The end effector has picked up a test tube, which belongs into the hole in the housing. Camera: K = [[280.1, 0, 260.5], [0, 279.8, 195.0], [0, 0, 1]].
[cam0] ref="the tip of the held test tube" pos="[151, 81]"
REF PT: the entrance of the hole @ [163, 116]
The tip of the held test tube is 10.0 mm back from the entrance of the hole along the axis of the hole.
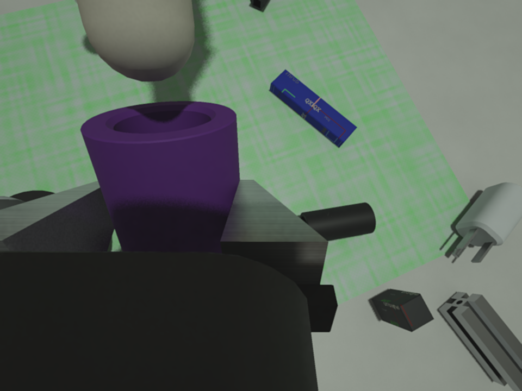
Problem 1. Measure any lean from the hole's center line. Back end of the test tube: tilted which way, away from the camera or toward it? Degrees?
Away from the camera, 6°
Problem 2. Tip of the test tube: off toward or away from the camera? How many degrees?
Toward, 6°
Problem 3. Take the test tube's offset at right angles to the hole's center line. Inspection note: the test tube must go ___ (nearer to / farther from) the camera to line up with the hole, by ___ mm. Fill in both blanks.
Nearer to, 2.1 mm
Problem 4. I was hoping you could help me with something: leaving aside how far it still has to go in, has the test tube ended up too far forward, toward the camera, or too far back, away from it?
back
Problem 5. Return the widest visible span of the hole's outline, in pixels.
99 px
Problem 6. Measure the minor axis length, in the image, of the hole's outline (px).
24 px
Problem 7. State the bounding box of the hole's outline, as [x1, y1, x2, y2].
[111, 105, 210, 131]
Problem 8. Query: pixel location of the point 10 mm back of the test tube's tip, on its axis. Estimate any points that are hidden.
[144, 42]
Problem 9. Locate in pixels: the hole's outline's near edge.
[166, 130]
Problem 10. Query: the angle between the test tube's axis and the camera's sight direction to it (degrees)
88°
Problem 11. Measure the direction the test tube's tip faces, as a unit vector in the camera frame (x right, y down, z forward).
[0.03, 0.91, 0.42]
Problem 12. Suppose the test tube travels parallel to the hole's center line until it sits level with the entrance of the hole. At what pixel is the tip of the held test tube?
[158, 115]
